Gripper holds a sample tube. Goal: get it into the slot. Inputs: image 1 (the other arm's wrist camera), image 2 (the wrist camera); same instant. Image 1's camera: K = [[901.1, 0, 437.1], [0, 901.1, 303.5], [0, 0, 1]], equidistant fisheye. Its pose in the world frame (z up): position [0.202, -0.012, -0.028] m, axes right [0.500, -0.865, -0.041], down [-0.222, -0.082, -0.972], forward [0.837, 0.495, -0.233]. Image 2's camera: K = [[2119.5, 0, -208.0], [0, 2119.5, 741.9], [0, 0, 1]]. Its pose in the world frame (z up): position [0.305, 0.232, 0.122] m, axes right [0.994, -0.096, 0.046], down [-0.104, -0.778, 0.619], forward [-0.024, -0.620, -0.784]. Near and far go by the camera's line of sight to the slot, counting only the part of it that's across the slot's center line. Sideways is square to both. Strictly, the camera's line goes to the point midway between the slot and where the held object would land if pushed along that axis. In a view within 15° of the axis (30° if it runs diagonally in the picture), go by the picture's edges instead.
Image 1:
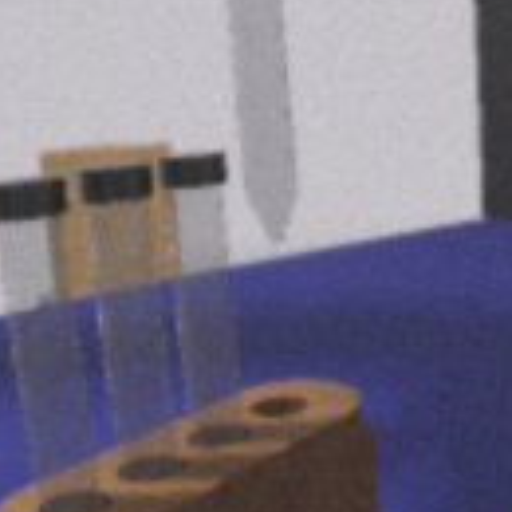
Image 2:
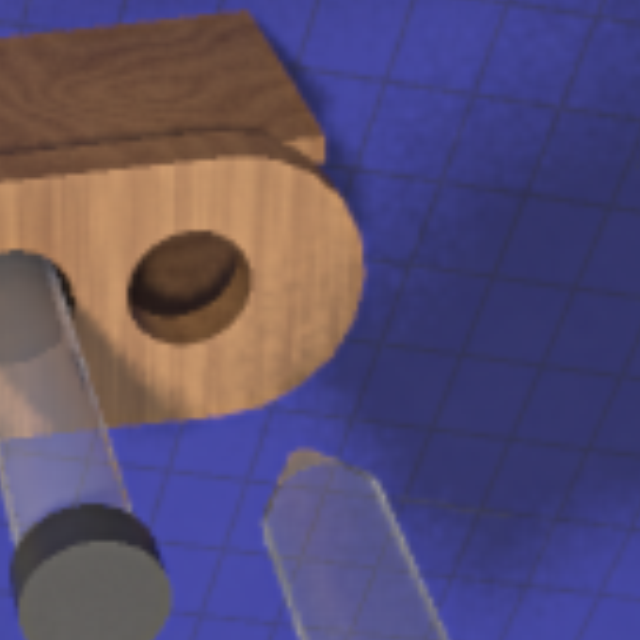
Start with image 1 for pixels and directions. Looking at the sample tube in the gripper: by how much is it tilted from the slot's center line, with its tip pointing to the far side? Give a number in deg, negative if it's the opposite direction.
1
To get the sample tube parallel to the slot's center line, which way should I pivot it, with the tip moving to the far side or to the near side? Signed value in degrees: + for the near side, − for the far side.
1
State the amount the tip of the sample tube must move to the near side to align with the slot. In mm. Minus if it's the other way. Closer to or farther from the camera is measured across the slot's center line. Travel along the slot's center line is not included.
2.7
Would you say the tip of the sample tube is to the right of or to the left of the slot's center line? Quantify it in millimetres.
3.0 mm right
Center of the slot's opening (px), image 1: (278, 406)
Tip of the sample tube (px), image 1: (277, 240)
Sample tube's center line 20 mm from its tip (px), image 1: (267, 151)
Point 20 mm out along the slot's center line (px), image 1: (270, 322)
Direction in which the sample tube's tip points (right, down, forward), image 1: [0.08, 0.96, 0.26]
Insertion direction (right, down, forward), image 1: [0.04, 0.97, 0.23]
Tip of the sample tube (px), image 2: (302, 461)
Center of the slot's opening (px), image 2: (189, 288)
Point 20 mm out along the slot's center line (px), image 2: (225, 373)
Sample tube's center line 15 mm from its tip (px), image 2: (333, 541)
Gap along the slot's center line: 38.0 mm
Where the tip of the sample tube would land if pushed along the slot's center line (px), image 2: (224, 289)
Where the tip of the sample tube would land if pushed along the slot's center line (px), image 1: (291, 401)
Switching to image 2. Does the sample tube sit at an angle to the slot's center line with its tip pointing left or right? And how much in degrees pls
2° right
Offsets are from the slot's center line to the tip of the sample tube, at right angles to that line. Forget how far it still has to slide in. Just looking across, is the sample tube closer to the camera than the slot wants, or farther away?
farther away
